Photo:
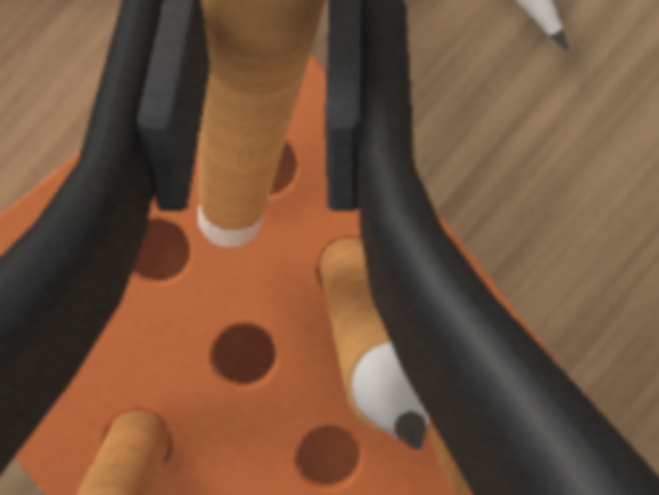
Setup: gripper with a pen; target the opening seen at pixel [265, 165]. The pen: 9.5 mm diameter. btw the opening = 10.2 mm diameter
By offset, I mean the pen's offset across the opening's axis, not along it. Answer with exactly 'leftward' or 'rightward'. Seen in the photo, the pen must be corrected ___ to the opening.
rightward
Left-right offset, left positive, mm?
5.1 mm
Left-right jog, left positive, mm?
-5.1 mm
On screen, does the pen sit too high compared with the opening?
No
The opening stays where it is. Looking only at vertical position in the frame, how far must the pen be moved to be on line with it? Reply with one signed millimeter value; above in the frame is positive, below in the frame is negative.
+7.0 mm
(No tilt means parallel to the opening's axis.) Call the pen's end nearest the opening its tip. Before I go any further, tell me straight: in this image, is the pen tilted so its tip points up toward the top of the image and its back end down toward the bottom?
No
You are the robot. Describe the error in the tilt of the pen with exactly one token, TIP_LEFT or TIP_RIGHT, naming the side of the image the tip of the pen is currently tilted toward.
TIP_LEFT
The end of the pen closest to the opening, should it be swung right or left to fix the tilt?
It should be swung right.
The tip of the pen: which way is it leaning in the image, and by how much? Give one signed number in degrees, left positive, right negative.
5°
